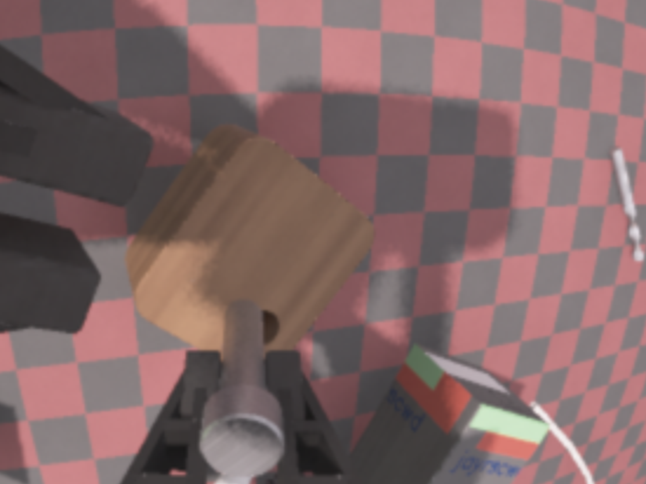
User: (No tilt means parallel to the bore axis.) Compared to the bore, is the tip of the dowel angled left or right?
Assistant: Right.

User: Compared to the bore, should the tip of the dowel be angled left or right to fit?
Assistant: Left.

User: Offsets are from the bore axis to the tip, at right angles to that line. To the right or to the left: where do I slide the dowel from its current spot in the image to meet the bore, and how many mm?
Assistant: To the right, 7.2 mm

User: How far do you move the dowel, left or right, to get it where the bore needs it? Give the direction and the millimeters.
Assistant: 7.2 mm right

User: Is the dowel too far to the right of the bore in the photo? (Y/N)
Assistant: N

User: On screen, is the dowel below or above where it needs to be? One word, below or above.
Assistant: above

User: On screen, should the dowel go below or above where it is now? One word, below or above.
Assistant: below

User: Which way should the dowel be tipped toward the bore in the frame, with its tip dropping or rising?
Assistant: dropping
